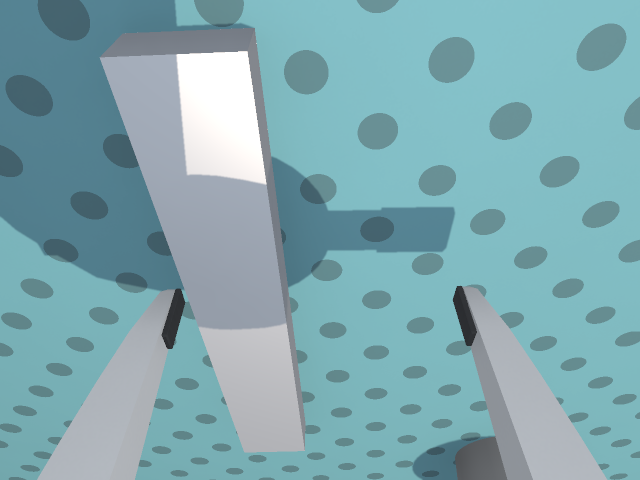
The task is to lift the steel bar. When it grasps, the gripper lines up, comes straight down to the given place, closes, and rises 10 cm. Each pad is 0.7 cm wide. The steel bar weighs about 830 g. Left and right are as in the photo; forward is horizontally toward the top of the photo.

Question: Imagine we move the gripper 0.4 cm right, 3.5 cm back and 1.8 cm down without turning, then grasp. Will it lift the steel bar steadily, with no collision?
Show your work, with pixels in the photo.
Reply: Open fingertips: (221, 317) and (434, 315)
Their height above the table: 0.8 cm
Way in: a finger hits the steel bar at (216, 338).
Answer: No.
